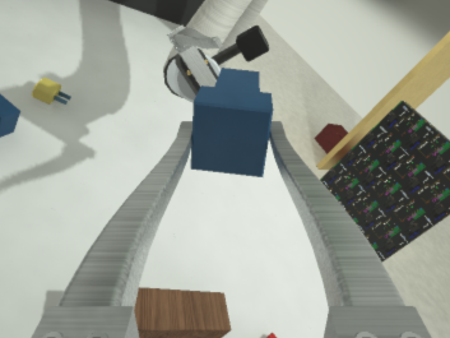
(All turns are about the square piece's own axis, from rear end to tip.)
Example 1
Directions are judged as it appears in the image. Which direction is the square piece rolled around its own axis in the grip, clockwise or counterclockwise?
Clockwise
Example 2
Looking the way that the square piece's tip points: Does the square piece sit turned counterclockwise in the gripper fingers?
No
